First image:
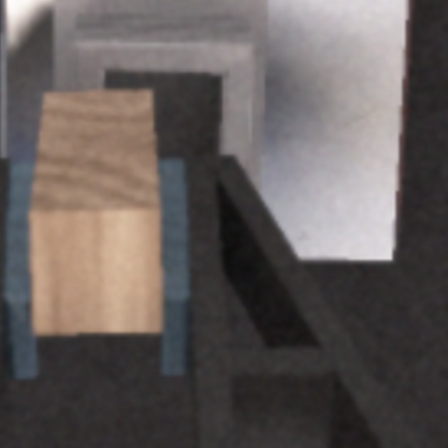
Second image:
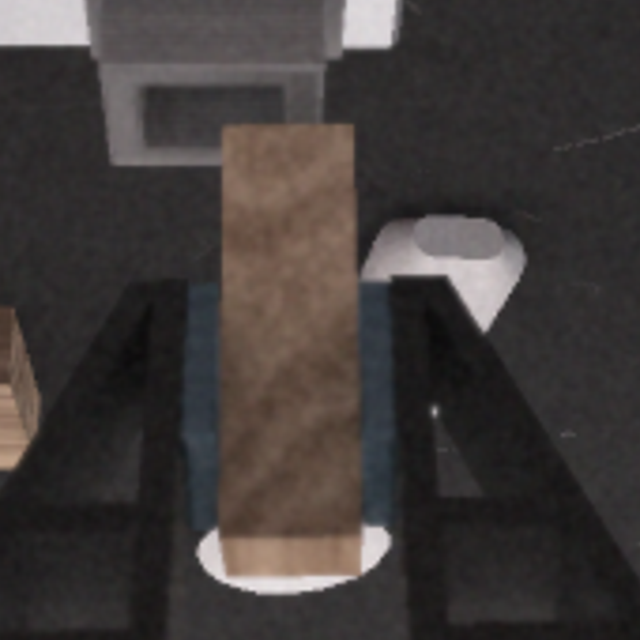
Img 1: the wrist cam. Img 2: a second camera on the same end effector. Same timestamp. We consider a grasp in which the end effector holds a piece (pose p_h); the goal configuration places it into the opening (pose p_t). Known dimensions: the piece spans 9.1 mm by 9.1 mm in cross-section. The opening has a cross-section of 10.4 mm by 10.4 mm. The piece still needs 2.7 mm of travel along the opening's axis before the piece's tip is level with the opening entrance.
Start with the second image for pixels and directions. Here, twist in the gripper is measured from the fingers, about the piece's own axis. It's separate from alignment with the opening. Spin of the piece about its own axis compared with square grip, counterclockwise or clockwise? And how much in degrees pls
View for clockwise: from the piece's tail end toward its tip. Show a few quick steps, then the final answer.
Across its tip, its midline runs from (226, 154) to (353, 152)
Square in the fingers, that would run from (226, 154) to (353, 152)
So it's rolled about 0°
Answer: 0 degrees
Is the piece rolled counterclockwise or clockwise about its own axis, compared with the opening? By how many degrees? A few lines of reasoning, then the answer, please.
Across its tip, its midline runs from (226, 154) to (353, 152)
Matched to the opening, that would run from (226, 153) to (353, 153)
So it's rolled about 2° counterclockwise
Answer: Counterclockwise, 2 degrees
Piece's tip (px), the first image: (99, 142)
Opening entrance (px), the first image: (162, 131)
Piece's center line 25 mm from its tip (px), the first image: (96, 249)
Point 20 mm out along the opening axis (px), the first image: (169, 210)
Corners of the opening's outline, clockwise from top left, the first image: (103, 72), (223, 74), (219, 189), (101, 186)
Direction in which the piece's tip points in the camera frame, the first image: [-0.01, -0.22, 0.97]
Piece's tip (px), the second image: (289, 153)
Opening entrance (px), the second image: (213, 121)
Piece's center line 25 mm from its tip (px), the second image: (291, 492)
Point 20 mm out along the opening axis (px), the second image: (210, 382)
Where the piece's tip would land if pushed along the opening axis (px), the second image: (289, 119)
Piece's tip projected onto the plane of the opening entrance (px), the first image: (99, 132)
